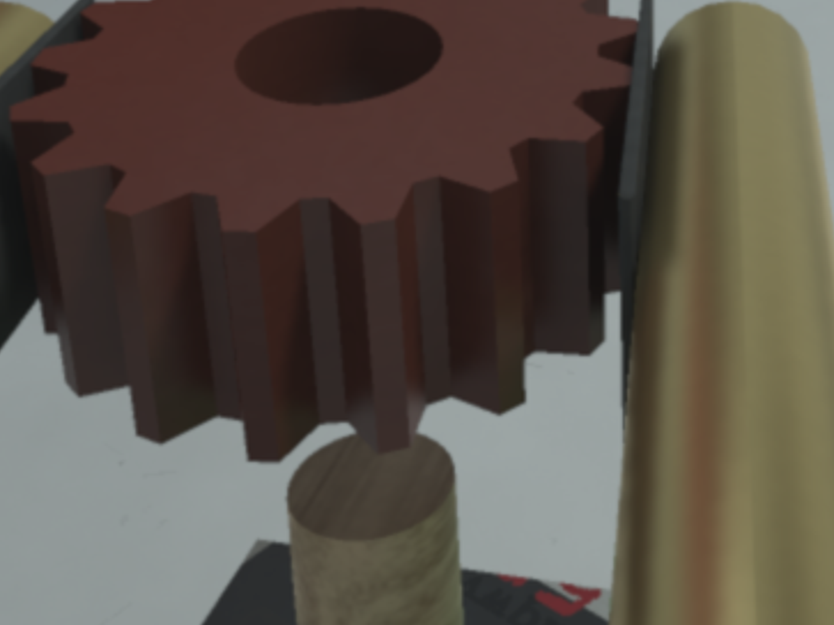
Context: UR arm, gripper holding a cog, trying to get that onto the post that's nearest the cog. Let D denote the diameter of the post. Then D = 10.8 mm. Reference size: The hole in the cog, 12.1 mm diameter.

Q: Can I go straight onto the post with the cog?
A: No. Swing the cog's top 4 deg away from the camera, pivoting on its leading end. Then slide it straight on.
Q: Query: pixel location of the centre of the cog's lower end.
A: (355, 252)
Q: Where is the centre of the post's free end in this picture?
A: (371, 482)
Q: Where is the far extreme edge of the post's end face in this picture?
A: (368, 430)
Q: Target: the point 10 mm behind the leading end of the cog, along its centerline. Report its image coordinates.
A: (344, 112)
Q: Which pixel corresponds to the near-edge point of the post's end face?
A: (375, 539)
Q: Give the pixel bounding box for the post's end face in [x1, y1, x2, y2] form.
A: [286, 428, 455, 541]
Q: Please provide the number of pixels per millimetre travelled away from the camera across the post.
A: 10.1
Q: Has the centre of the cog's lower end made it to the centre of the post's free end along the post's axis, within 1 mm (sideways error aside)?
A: no
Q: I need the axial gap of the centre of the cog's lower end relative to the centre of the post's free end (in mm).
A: 17
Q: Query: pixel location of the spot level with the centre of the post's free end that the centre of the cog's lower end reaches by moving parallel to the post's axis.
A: (371, 481)
